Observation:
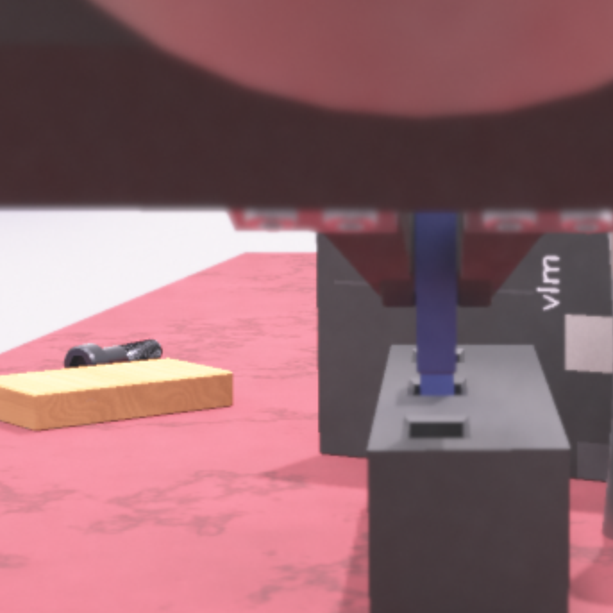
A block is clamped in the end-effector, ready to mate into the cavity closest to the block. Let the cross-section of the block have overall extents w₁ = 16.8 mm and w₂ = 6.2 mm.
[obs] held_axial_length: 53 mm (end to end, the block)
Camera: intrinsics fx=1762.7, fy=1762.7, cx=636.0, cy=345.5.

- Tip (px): [436, 367]
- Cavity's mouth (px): [436, 426]
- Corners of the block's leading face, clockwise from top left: [421, 360], [453, 360], [453, 374], [419, 374]
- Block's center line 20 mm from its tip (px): [436, 242]
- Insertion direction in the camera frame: [-0.01, 0.99, 0.13]
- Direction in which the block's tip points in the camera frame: [-0.01, 0.99, 0.13]
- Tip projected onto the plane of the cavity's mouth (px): [437, 438]
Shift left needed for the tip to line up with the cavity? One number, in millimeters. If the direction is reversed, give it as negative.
0.2
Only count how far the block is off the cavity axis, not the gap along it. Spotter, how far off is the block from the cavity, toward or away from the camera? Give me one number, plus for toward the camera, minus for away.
+10.7 mm
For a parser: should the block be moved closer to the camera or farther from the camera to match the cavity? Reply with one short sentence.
It should be moved farther from the camera.
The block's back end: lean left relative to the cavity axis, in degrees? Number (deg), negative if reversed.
0.0
